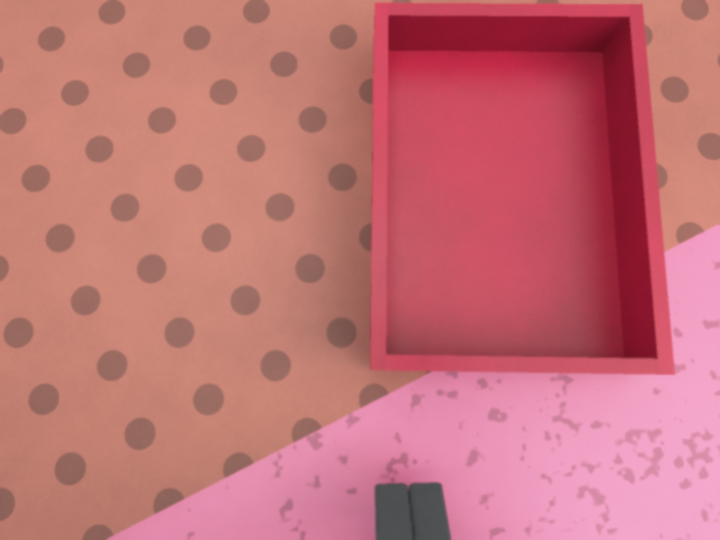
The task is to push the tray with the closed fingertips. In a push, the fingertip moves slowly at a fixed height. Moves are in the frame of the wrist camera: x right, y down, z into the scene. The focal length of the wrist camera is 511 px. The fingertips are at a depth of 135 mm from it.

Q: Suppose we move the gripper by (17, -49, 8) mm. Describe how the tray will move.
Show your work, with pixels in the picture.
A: The push goes from (407, 508) to (464, 321).
In the picture, it goes mostly up.
The center of mass is at (501, 192). Projected to the push's height, it's at (504, 188).
The push's line passes through the center of mass.
Pushing up, through the center of mass, slides it with almost no turn.
Answer: It slides along with almost no turn.
